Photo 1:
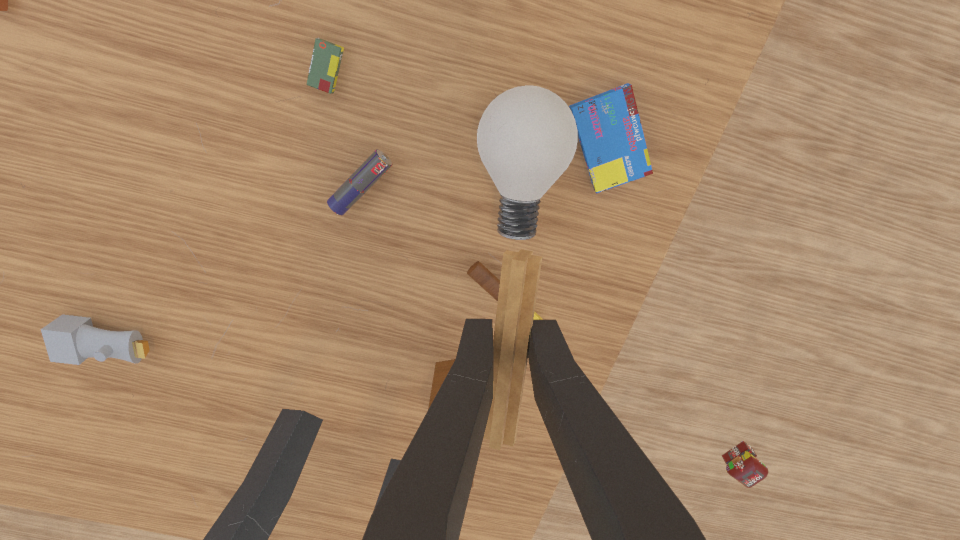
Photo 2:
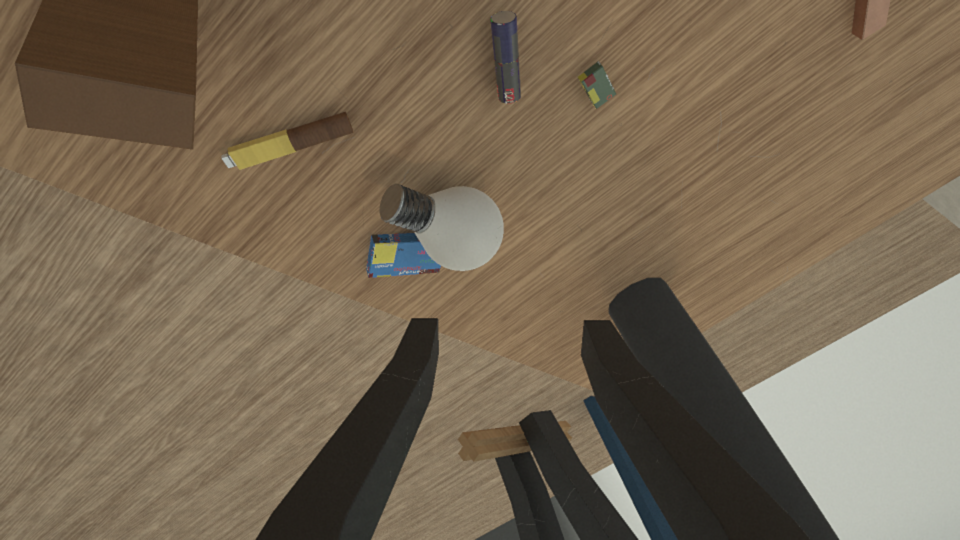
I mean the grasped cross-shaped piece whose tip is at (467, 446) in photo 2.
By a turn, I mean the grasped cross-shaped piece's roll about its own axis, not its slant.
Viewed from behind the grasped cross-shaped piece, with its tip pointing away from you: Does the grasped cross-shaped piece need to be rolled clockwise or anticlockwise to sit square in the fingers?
Anticlockwise
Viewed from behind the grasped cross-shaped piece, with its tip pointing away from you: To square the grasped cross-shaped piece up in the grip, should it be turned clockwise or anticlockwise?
Anticlockwise
